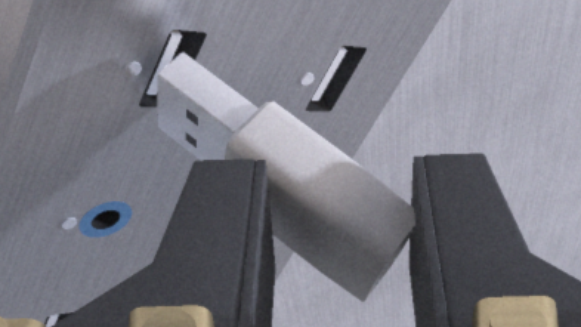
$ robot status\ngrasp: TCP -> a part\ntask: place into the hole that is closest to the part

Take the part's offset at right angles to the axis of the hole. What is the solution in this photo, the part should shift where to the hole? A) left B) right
B
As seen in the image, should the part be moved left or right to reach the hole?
Right
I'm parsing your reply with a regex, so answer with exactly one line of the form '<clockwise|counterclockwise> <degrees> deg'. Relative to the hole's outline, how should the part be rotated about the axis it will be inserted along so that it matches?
clockwise 27 deg
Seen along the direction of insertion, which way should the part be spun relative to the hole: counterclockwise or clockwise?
It should be spun clockwise.
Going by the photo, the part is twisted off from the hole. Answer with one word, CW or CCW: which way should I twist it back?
CW
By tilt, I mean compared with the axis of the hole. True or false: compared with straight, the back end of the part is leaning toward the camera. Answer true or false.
false
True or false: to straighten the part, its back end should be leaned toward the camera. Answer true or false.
true
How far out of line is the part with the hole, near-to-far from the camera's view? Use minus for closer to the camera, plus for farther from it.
-1 mm
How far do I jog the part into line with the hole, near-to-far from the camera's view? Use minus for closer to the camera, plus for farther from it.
+1 mm
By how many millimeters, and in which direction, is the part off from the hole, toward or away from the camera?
1 mm toward the camera
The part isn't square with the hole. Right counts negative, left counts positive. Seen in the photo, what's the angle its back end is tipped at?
-23°
